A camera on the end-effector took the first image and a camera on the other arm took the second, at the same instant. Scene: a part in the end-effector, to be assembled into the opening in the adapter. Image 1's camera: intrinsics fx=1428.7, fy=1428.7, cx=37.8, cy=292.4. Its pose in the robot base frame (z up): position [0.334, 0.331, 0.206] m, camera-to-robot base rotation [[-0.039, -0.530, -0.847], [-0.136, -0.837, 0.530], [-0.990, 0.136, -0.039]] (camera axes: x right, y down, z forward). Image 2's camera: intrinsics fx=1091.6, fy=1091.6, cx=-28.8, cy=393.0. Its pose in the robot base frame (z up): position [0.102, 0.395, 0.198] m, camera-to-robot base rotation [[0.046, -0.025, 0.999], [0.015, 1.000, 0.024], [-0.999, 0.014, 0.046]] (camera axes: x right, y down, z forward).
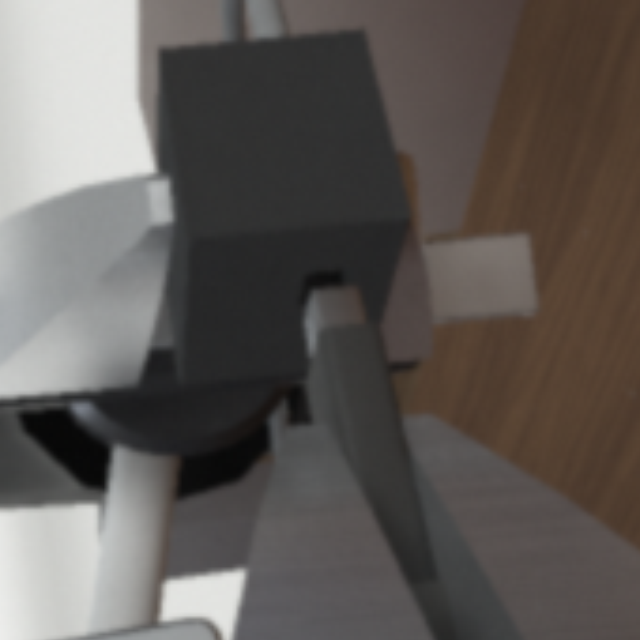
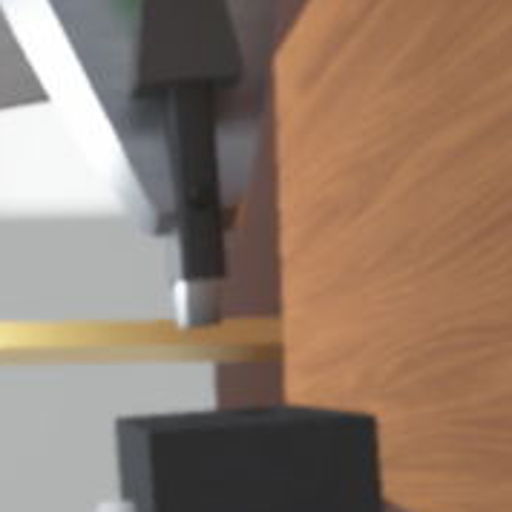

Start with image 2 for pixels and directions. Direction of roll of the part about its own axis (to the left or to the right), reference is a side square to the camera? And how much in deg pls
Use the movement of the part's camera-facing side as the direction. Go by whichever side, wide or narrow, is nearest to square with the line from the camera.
Unclear from this view: somewhere between 1 deg left and 27 deg right. I'd look again from closer, or from another side.

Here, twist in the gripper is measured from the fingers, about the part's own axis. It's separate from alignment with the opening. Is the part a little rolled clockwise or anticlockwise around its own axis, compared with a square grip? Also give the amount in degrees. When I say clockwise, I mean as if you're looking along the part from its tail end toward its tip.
0 deg

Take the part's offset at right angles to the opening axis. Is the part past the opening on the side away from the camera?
Yes

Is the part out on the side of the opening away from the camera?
Yes
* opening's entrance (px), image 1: [326, 288]
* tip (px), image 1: [331, 304]
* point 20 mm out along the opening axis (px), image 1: [366, 478]
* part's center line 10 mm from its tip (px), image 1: [353, 409]
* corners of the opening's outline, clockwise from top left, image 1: [304, 273], [356, 268], [348, 302], [298, 307]
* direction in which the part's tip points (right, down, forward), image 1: [-0.07, -0.84, 0.53]
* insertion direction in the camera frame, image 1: [-0.07, -0.84, 0.53]
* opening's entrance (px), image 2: [257, 411]
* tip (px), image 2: [200, 327]
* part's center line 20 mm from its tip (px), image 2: [186, 154]
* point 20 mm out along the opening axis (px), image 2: [242, 220]
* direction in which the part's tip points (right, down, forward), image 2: [0.08, 1.00, 0.02]
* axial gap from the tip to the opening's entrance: 9.6 mm
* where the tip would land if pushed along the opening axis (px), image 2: [206, 409]
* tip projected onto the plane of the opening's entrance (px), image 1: [311, 212]
